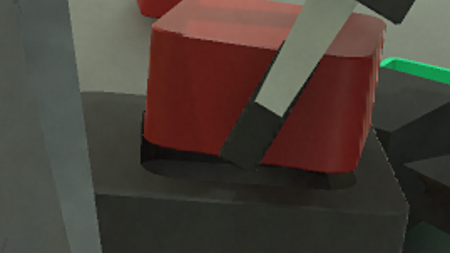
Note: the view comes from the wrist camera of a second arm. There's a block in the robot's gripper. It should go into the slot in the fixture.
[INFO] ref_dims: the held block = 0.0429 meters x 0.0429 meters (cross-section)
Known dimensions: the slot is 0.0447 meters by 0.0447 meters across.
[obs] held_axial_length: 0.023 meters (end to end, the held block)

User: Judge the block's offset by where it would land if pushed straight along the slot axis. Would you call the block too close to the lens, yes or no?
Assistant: Yes
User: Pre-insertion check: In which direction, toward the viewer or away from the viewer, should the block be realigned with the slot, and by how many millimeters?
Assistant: Away from the viewer, 7.5 mm
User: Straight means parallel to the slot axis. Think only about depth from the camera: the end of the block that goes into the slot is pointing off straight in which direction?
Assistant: Toward the camera
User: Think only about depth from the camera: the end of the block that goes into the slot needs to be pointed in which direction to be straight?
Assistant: Away from the camera
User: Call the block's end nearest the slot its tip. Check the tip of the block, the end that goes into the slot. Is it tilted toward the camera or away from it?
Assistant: Toward the camera
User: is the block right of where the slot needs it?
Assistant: yes
